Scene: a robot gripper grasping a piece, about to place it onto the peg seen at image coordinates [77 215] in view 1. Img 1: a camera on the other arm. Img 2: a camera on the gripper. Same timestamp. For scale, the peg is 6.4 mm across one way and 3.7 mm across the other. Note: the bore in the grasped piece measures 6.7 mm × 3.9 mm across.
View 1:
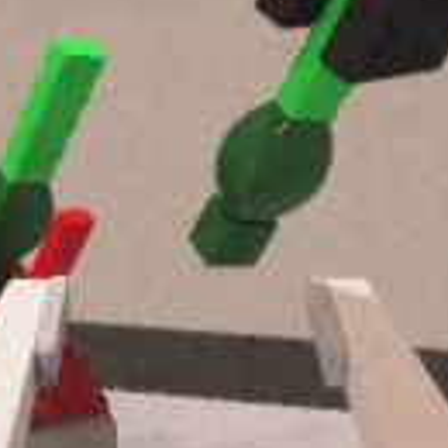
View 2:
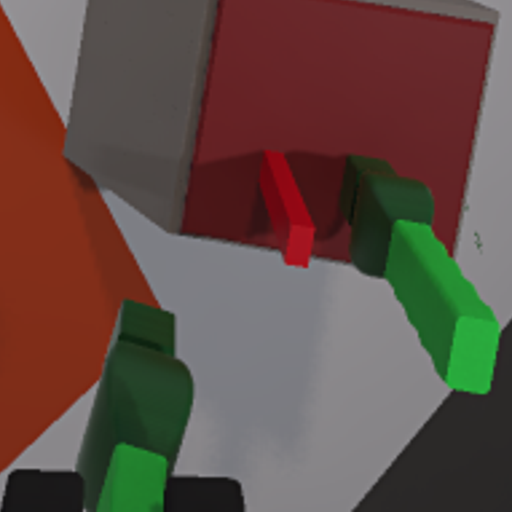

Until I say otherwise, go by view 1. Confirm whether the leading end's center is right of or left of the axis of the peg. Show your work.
Leading end at [220, 252], peg at [77, 215]
Gap along the axis ≈ 10.7 mm
Pushed straight on, it lands at [196, 295]
Its miss has a component of 142.5 px right
Scale that way ≈ 5.45 px/mm
Offset = 142.5 / 5.45 = 26.1 mm
Answer: Right

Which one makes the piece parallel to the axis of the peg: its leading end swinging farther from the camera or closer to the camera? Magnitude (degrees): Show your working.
Leading end at [220, 252]
30 mm back along its center line: [296, 120]
If it were straight, that would be at [296, 119]
The difference has a component of 0.3 px closer to the camera
At about 2.66 px/mm, that's 0.3 / 2.66 = 0.1 mm
Its rear end leans asin(0.1 / 30) = 0° that way
Answer: 0°

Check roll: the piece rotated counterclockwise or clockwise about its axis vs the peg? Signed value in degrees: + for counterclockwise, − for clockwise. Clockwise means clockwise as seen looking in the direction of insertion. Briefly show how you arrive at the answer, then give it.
Across its leading end, its midline runs from [210, 236] to [230, 268]
Matched to the peg, that would run from [208, 236] to [232, 268]
So it's rolled about 7° clockwise
Answer: -7

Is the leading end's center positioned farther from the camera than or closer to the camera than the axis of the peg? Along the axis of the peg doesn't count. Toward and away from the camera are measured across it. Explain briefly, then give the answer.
View 1: leading end at [220, 252], peg at [77, 215]
View 2: leading end at [139, 339], peg at [299, 246]
Let g be the gap along the axis, d the offset away from view 1's camera, and s the offset to the right in view 1
s ≈ 26.2 mm
In view 1 it looks 5.0 mm out along the axis: 0.82 g + 0.57 d - 0.04 s = 5.0
In view 2 it looks 5.0 mm out along the axis: 0.41 g + 0.89 d + 0.19 s = 5.0
Solving: g = 10.8 mm, d = -5.0 mm
Answer: Closer
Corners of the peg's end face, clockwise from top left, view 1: [58, 210], [86, 208], [95, 221], [67, 223]
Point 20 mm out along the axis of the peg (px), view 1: [117, 131]
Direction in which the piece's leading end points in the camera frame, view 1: [-0.40, 0.77, 0.49]
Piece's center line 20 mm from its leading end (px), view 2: [134, 423]
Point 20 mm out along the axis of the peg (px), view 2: [322, 308]
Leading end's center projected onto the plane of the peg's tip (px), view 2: [141, 304]

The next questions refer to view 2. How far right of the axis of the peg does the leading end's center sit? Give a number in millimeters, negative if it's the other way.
-25.9
